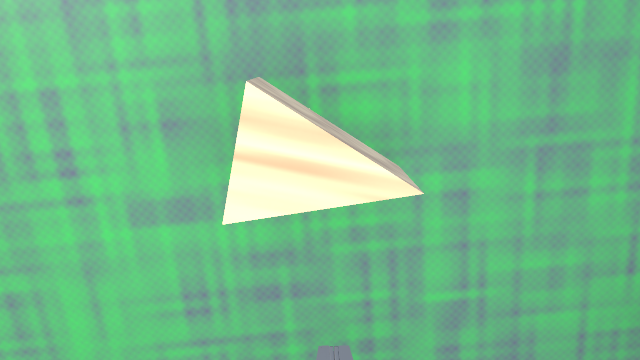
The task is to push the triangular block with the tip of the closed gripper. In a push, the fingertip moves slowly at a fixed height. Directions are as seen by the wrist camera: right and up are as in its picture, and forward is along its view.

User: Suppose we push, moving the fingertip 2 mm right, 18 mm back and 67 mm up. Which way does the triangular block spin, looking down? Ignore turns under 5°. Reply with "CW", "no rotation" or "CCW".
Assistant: CCW

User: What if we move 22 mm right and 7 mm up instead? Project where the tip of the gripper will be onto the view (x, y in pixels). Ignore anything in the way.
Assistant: (404, 334)
